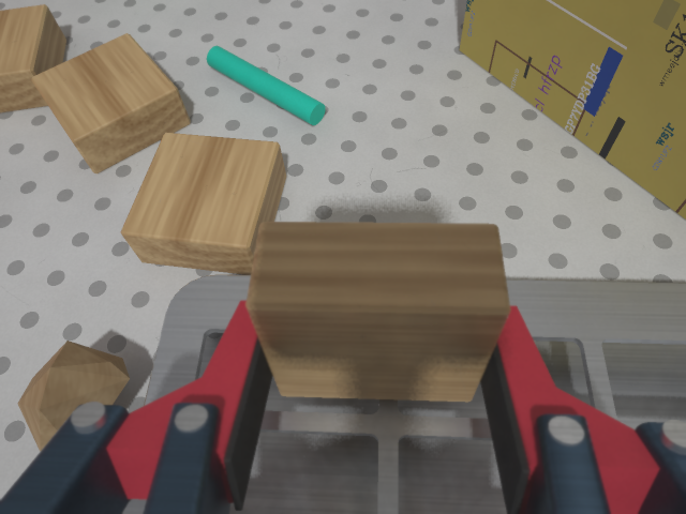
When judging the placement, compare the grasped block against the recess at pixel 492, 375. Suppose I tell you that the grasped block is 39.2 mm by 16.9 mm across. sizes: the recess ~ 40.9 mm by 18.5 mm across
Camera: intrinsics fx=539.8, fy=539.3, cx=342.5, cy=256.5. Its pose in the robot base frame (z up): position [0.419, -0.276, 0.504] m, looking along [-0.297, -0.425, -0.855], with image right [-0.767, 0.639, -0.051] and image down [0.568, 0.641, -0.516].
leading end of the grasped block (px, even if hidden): (375, 361)
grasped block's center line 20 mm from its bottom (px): (376, 317)
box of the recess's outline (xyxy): [397, 333, 598, 422]
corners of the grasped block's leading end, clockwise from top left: (291, 327), (462, 331), (468, 399), (284, 393)
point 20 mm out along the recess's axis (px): (512, 340)
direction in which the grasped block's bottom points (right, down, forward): [0.04, 0.57, 0.82]
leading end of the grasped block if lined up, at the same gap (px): (496, 368)
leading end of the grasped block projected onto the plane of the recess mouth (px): (375, 369)
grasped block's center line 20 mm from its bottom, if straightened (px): (375, 323)

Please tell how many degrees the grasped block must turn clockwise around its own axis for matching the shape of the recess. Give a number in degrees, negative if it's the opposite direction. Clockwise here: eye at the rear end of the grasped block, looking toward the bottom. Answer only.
0

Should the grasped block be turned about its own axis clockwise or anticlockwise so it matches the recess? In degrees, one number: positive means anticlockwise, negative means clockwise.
0

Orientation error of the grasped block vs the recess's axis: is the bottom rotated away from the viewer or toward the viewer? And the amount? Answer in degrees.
4° toward

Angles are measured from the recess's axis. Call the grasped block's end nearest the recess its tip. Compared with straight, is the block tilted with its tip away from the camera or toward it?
It's tilted with its tip toward the camera.

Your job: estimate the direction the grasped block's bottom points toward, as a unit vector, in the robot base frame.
[0.05, 0.04, -1.00]

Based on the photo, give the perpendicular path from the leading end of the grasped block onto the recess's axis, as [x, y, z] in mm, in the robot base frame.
[-18.2, 17.6, 0.0]

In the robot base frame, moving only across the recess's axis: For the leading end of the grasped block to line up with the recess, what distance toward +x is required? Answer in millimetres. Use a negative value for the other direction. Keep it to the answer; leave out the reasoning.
-18

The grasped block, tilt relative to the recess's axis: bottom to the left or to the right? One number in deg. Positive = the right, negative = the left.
+1

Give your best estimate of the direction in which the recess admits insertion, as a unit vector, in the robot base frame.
[0.00, 0.00, -1.00]
